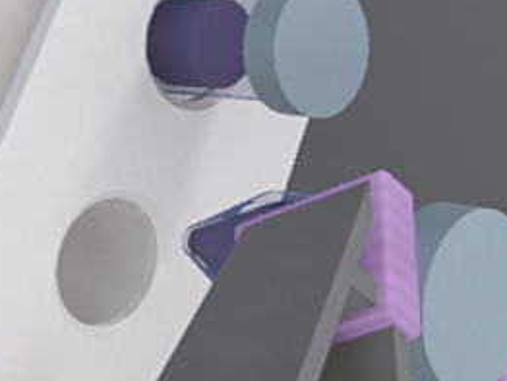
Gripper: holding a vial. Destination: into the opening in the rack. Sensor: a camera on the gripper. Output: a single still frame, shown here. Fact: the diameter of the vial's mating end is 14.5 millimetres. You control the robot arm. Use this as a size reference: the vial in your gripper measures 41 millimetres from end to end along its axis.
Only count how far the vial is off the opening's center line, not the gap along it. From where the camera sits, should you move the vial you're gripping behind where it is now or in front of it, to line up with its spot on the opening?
Behind
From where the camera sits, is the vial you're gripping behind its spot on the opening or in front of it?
In front
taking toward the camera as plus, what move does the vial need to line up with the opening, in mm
-3.6 mm
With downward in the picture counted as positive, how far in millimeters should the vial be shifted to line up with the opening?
+4.7 mm
